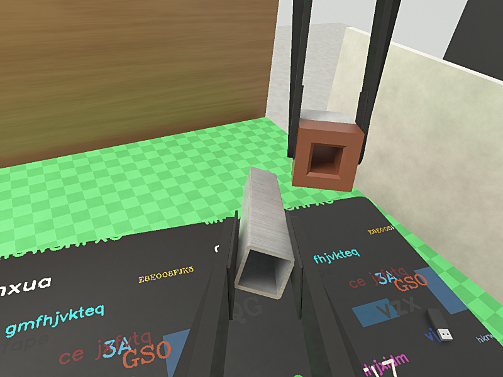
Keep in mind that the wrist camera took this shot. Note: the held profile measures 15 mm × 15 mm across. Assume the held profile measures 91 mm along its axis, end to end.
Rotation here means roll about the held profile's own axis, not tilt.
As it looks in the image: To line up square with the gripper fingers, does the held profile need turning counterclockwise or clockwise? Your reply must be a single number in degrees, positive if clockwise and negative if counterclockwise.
-18.4
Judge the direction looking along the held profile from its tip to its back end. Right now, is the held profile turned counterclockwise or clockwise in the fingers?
counterclockwise
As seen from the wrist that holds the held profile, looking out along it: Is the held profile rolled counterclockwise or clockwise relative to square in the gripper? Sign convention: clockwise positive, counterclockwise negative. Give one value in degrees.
18.4
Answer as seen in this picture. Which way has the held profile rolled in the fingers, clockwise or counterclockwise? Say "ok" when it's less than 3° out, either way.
clockwise
